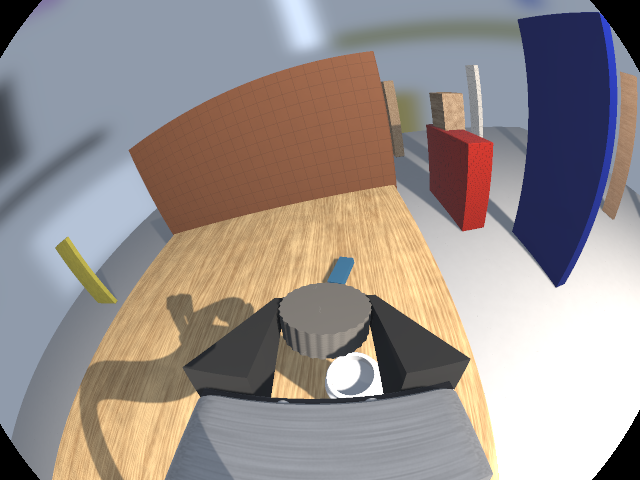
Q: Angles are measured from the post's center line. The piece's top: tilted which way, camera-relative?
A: Away from the camera.
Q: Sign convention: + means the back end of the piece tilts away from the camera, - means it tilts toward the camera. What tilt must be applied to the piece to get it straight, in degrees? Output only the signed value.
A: -14.5
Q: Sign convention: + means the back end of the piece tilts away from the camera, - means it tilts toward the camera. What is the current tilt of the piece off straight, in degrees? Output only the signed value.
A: +14.5
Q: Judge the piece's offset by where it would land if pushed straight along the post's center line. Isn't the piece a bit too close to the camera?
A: No
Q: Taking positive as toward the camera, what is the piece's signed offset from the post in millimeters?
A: -6.3 mm
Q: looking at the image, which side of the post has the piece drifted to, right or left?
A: left
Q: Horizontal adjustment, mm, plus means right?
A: 4.9 mm
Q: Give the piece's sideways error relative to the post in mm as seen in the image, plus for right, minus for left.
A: -4.9 mm
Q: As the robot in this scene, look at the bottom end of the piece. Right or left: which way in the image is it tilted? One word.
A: left
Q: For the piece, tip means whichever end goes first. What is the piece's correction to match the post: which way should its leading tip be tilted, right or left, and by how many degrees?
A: Right, 16.0 degrees
